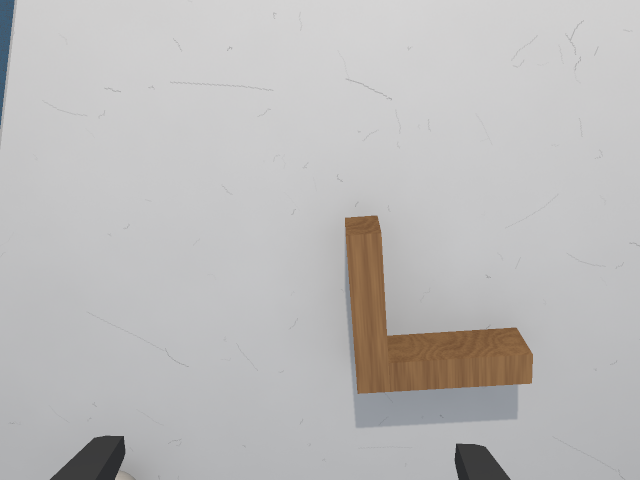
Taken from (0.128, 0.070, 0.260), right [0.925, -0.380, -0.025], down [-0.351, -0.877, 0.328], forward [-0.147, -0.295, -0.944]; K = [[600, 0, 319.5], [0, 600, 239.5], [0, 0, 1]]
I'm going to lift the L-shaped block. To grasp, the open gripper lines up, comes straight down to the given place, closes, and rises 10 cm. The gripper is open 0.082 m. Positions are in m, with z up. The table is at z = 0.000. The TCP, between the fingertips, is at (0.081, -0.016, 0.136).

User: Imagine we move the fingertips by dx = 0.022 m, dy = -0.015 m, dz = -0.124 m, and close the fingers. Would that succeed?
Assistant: Yes
